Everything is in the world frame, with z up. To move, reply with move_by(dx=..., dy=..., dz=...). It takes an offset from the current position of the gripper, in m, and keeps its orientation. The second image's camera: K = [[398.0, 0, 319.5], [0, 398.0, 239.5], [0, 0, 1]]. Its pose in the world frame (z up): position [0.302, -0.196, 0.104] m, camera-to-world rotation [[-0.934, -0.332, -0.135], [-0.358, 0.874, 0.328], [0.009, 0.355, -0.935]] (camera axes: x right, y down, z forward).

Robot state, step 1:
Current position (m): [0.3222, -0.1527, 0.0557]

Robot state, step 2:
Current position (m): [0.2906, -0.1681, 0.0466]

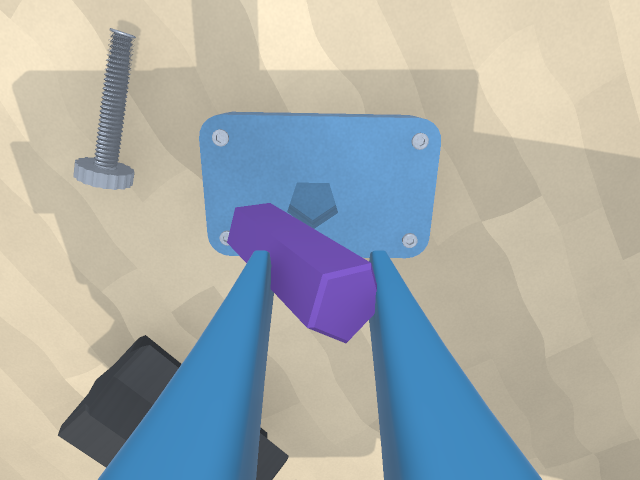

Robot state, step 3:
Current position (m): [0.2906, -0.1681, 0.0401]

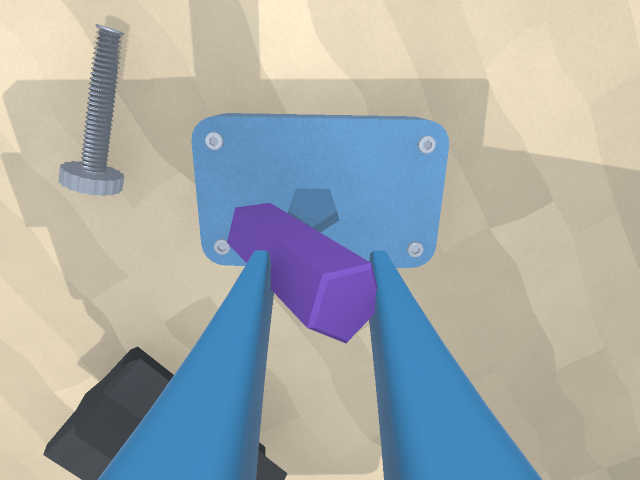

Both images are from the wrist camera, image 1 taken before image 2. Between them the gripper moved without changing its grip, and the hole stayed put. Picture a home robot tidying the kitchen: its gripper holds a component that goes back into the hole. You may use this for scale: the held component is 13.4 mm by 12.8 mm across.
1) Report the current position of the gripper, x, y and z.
[0.2906, -0.1681, 0.0401]
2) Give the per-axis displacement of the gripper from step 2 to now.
[0.0000, 0.0000, -0.0065]
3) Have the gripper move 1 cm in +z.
move_by(dx=0.0000, dy=0.0000, dz=0.0100)
